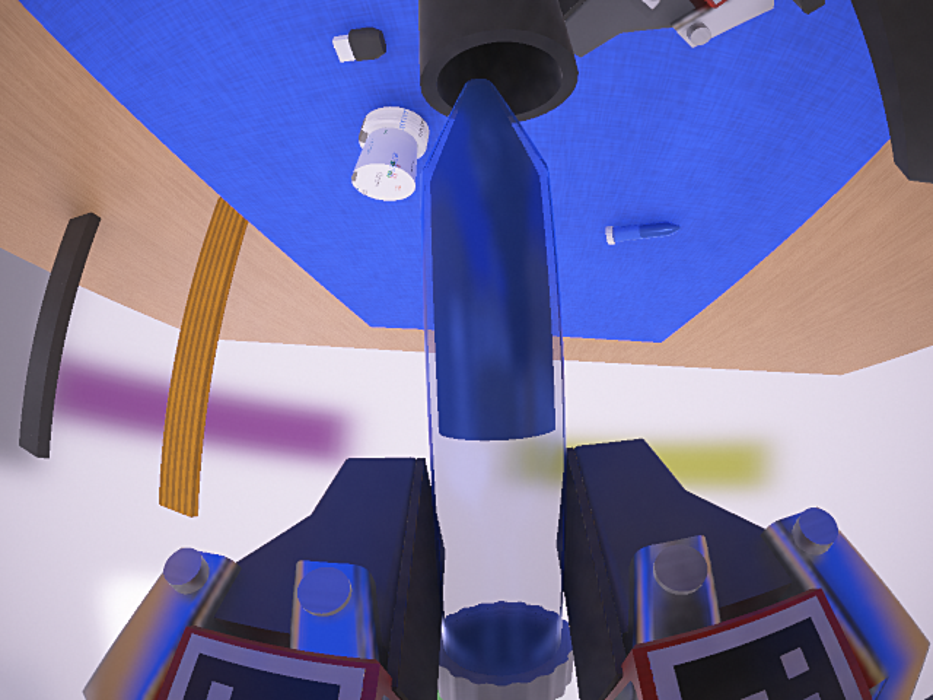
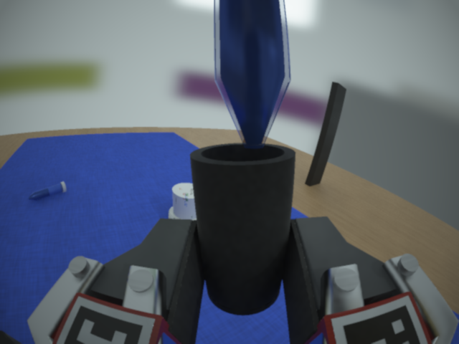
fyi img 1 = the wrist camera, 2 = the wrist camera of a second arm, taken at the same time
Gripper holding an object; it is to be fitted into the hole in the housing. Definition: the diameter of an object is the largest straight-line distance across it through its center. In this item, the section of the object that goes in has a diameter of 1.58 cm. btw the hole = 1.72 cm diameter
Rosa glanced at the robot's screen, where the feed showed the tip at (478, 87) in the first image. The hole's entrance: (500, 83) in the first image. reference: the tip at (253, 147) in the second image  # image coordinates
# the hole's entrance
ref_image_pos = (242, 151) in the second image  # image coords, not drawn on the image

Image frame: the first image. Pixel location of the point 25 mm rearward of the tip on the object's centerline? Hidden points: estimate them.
(489, 259)
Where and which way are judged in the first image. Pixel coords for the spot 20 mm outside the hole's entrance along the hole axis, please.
(516, 212)
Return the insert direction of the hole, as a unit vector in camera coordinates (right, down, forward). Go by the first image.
[-0.07, -1.00, 0.05]
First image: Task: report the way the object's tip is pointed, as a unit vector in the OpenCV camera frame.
[-0.04, -1.00, 0.03]
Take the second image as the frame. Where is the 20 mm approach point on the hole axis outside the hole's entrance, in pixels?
(239, 54)
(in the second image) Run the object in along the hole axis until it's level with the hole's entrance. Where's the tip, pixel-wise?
(253, 149)
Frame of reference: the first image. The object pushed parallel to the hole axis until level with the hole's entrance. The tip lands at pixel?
(478, 84)
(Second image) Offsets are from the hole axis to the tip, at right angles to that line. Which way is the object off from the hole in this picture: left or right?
right
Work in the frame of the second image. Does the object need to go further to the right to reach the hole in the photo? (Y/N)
N
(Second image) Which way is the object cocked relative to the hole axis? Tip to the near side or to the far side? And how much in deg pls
2.0° to the near side
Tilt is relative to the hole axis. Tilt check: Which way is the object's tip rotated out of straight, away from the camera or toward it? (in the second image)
The tip is rotated 2.0° toward the camera.
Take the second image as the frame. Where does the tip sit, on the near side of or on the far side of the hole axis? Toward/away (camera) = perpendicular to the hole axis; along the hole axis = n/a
Far side
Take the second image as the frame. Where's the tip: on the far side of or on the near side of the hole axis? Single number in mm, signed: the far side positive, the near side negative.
+1.8
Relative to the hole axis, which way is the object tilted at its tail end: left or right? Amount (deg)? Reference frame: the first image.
1.7° left
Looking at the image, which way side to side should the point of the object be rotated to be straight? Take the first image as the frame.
Left
